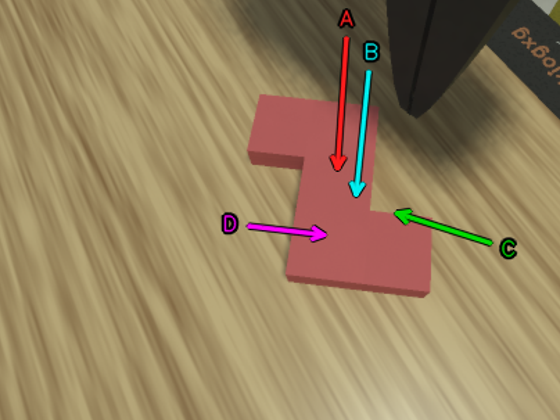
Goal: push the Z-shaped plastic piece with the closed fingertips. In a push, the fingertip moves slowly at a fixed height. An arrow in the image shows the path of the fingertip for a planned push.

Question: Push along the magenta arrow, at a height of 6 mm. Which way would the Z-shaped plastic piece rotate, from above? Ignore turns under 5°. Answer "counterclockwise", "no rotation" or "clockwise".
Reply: counterclockwise
